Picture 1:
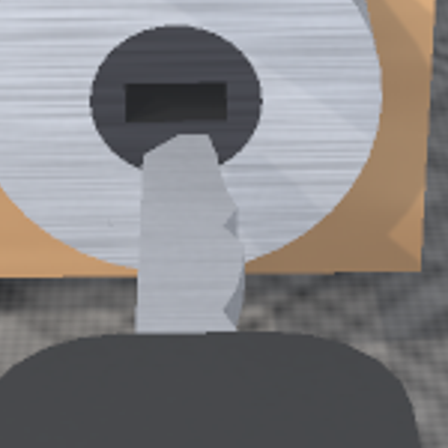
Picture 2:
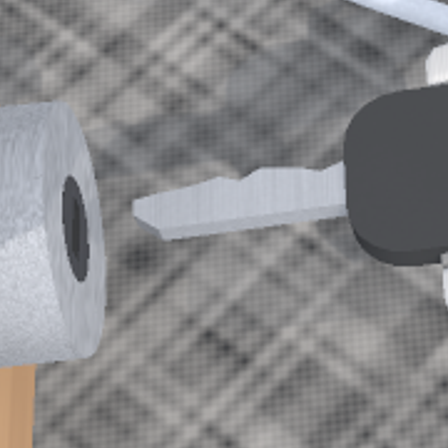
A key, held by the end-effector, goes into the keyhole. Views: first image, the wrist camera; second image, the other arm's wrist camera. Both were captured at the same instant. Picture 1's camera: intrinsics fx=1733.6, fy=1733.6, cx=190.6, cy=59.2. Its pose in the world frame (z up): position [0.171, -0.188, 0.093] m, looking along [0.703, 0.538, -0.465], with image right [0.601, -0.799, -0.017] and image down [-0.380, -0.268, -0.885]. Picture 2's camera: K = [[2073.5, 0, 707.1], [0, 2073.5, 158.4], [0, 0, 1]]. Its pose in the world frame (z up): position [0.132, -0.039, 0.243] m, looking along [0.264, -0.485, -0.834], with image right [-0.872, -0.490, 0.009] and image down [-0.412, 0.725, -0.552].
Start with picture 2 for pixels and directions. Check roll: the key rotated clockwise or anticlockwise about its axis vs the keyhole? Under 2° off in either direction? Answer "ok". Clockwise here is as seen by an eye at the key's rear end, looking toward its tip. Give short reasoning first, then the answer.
Across its tip, its midline runs from (136, 221) to (136, 206)
Matched to the keyhole, that would run from (136, 221) to (136, 206)
So it's rolled about 0°
Final answer: ok
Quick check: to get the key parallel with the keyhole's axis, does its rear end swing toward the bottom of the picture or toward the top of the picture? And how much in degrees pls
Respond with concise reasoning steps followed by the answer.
Tip at (136, 213)
30 mm back along its center line: (382, 180)
If it were straight, that would be at (384, 186)
The difference has a component of 6.1 px toward the top of the picture
At about 8.17 px/mm, that's 6.1 / 8.17 = 0.7 mm
Its rear end leans asin(0.7 / 30) = 1° that way, so its tip points toward the bottom of the picture
Final answer: Down, 1°
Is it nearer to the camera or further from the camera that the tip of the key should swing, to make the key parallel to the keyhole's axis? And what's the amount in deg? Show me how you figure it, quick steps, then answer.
If it were straight, the key would be seen about 79° from end-on
It's seen about 77° from end-on
Its rear end leans 79 - 77 = 2° nearer to the camera, so its tip points further from the camera
Final answer: Nearer, 2°
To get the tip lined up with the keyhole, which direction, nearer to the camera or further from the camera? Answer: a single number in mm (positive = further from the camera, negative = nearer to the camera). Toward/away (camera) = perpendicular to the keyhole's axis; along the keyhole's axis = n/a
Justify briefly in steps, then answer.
Picture 2: tip at (136, 213), keyhole at (75, 228)
Picture 1: tip at (193, 151), keyhole at (176, 102)
Let g be the gap along the axis, d the offset away from picture 2's camera, and s the offset downward in picture 2
s ≈ -1.0 mm
In picture 2 it looks 7.2 mm out along the axis: 0.98 g + 0.21 d = 7.2
In picture 1 it looks 3.5 mm out along the axis: 0.49 g + 0.72 d + 0.5 s = 3.5
Solving: g = 7.2 mm, d = 0.7 mm
Final answer: -0.7
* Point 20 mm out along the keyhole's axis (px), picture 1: (175, 250)
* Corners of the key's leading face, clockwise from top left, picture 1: (178, 135), (207, 134), (208, 167), (178, 167)
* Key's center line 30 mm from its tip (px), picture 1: (196, 402)
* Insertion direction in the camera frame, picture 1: [0.00, -0.46, 0.89]
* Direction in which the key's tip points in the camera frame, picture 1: [-0.01, -0.43, 0.90]
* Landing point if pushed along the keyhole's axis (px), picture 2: (76, 220)
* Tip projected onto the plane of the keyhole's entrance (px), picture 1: (192, 102)
